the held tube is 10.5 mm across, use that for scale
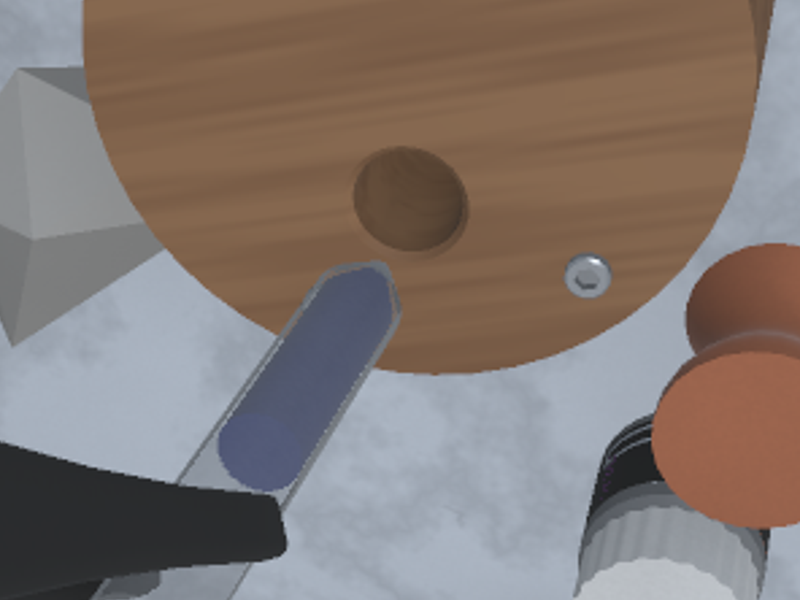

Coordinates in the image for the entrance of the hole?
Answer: (406, 205)
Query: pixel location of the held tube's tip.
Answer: (379, 271)
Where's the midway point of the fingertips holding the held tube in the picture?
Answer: (205, 547)
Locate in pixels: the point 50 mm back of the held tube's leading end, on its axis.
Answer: (238, 484)
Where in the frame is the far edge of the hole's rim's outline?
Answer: (385, 249)
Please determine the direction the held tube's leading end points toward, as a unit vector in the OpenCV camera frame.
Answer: [0.34, -0.52, 0.79]
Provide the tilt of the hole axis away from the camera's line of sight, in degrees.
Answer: 29°
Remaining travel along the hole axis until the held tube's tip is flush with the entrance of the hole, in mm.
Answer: 14.7 mm
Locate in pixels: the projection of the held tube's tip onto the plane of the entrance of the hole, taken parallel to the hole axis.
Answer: (405, 214)
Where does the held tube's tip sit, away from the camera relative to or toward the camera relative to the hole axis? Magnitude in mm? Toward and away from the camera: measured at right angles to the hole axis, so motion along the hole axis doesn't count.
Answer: Away, 1.2 mm
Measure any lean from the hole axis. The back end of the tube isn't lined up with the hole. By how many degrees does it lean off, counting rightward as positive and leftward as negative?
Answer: -4°
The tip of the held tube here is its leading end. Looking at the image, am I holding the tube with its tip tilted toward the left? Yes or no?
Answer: No
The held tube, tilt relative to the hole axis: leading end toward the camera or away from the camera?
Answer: Away
